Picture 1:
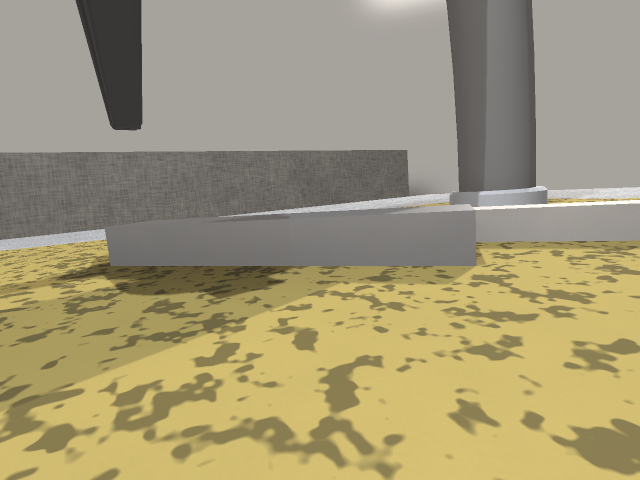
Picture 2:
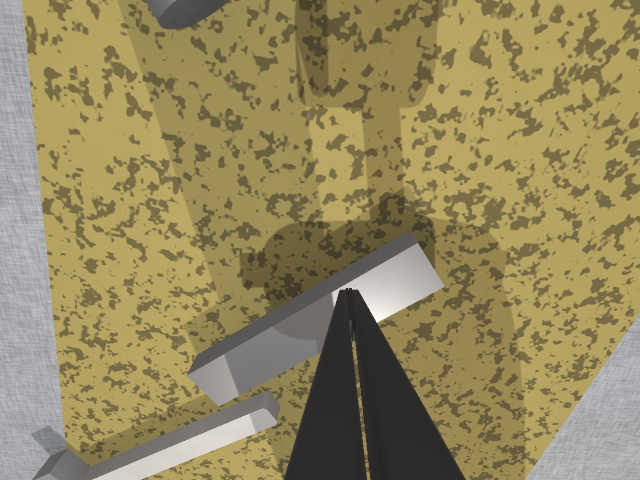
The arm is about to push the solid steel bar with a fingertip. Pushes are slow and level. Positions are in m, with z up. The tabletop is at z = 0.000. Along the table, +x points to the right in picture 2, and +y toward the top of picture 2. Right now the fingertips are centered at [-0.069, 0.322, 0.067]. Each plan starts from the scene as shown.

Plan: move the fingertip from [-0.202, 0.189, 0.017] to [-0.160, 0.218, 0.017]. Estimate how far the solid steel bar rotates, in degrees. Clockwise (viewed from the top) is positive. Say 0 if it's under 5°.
0

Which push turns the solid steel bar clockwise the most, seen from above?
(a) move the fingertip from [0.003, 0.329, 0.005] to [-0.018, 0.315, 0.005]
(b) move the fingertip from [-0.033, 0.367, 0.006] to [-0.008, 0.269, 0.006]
(b)

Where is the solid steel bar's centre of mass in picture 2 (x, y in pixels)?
[307, 324]

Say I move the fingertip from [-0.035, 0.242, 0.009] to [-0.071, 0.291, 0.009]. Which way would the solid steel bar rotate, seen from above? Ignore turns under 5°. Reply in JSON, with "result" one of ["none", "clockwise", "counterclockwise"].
{"result": "counterclockwise"}

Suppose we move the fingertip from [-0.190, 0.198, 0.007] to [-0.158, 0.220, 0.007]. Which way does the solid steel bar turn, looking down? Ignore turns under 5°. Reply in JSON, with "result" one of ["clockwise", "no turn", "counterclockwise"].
{"result": "no turn"}

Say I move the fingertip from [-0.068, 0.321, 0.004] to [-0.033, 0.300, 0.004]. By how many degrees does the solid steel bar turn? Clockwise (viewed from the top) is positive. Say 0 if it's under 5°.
15

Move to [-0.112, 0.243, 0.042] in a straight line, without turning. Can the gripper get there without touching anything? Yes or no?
Yes

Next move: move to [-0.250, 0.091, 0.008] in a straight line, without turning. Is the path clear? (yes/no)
no

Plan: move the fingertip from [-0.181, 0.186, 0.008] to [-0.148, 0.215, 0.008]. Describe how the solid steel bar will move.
It slides along with almost no turn.

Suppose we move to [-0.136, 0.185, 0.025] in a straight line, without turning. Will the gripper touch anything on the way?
No
